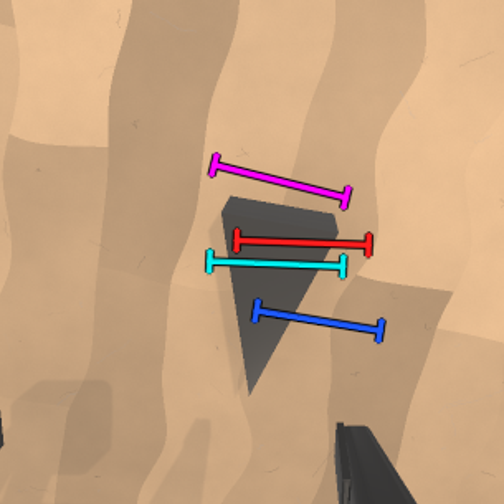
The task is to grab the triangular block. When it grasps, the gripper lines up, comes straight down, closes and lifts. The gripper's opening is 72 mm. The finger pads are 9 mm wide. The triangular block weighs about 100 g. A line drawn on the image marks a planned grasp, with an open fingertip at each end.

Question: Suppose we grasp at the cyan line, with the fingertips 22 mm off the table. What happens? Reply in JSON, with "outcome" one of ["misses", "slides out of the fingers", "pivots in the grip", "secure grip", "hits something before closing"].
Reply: {"outcome": "secure grip"}
